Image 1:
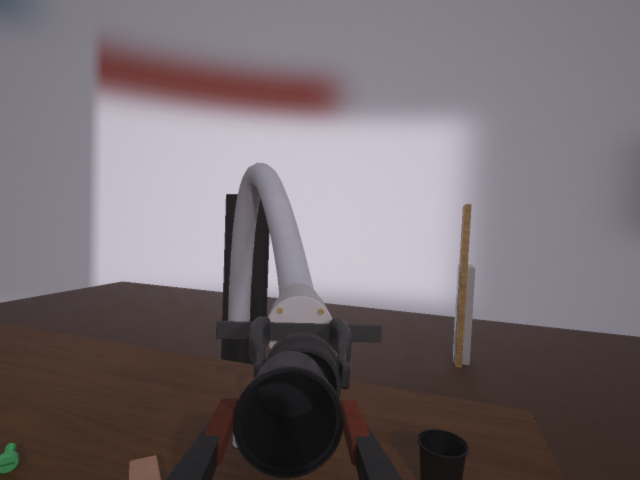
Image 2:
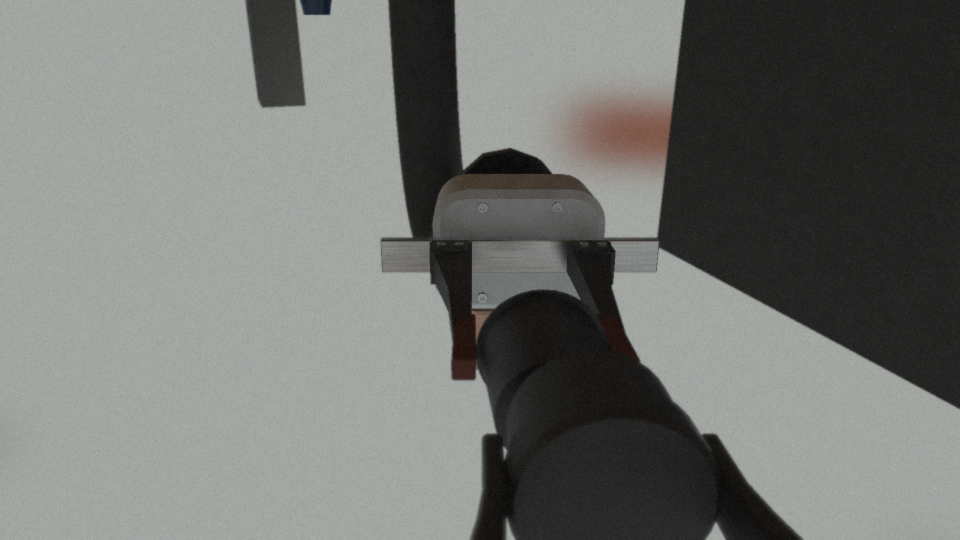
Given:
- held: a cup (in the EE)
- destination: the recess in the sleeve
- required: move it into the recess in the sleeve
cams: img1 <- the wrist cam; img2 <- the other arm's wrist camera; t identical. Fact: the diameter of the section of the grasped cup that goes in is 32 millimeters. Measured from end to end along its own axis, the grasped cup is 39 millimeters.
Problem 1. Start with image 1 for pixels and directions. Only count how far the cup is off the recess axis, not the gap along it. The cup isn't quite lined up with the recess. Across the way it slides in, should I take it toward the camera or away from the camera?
away
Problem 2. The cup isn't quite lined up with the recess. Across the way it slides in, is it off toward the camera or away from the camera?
toward
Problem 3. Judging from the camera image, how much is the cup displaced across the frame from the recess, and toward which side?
6 mm toward the left
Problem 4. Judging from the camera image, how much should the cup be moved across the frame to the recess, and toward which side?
6 mm toward the right
